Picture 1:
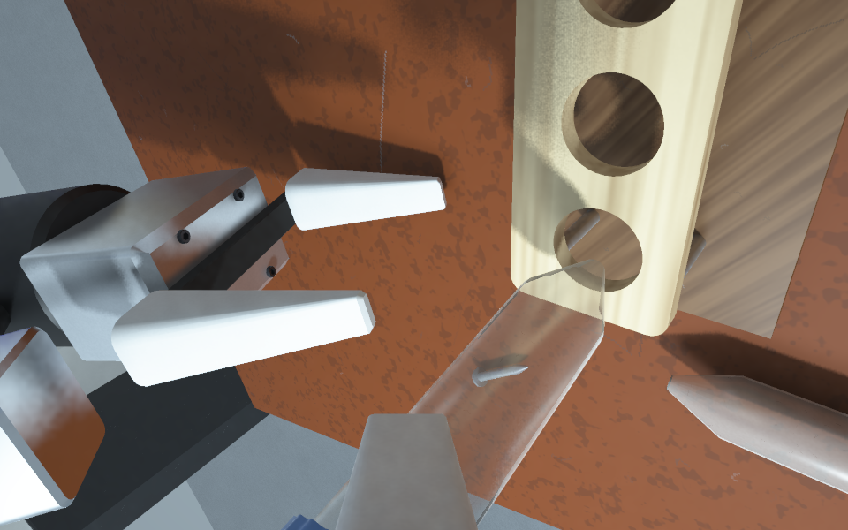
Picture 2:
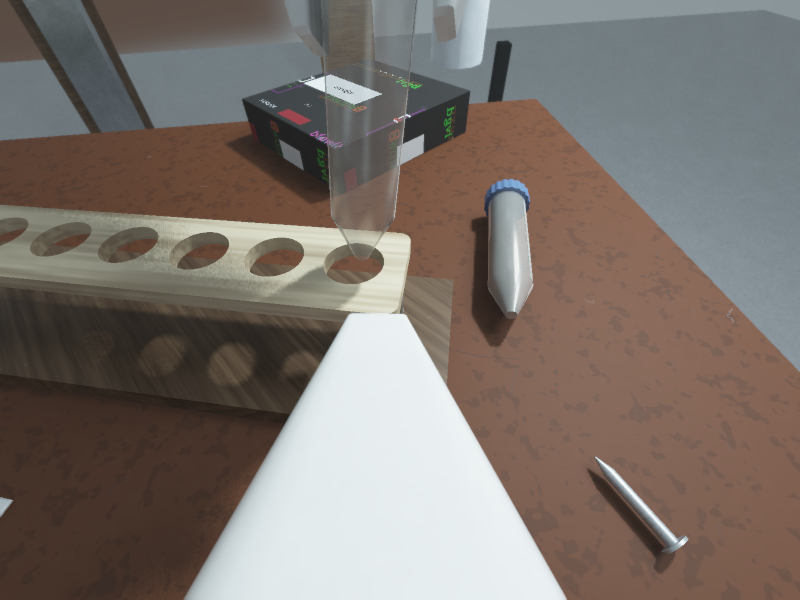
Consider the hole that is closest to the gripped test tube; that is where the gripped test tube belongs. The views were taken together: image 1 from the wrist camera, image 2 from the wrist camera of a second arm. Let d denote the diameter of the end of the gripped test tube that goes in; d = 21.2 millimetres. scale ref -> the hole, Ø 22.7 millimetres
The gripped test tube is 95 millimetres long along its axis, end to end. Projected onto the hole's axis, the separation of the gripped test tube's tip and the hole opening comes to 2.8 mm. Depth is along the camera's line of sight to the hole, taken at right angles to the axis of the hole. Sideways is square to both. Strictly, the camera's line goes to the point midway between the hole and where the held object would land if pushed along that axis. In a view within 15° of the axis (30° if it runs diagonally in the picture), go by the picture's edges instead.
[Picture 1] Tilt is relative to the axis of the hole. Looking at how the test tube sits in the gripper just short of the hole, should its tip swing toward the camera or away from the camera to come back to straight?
Its tip should swing 5° away from the camera.

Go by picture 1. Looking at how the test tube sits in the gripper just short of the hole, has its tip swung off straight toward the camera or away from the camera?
Its tip has swung 5° toward the camera.

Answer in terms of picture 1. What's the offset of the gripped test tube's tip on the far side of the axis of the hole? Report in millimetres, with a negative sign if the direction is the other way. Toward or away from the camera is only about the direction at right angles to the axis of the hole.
+2.1

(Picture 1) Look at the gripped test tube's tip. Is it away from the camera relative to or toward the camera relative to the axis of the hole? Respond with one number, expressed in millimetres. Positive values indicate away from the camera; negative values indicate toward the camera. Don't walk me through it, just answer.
+2.1

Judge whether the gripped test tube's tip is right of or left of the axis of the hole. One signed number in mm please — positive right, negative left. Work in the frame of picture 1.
+2.5

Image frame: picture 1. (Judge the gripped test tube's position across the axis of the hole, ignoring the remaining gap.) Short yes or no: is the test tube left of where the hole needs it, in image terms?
No
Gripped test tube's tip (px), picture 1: (594, 268)
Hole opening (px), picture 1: (595, 251)
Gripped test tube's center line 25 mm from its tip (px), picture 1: (545, 331)
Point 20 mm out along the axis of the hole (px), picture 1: (558, 290)
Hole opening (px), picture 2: (353, 262)
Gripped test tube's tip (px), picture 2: (361, 255)
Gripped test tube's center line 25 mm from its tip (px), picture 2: (363, 196)
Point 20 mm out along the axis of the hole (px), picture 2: (347, 217)
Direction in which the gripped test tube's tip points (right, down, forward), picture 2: [-0.07, 0.65, 0.75]
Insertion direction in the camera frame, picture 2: [0.03, 0.67, 0.74]
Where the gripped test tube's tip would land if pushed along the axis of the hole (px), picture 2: (362, 261)
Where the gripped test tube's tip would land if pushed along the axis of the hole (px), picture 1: (599, 263)

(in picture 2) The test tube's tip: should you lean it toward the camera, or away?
toward

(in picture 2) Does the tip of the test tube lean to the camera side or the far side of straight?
It leans to the far side, by 2°.

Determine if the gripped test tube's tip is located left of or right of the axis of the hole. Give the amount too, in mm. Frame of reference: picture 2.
Right, 3.2 mm

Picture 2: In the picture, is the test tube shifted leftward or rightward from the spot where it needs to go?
It's shifted rightward.

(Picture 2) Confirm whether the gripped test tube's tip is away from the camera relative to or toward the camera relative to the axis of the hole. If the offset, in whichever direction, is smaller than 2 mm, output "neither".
neither
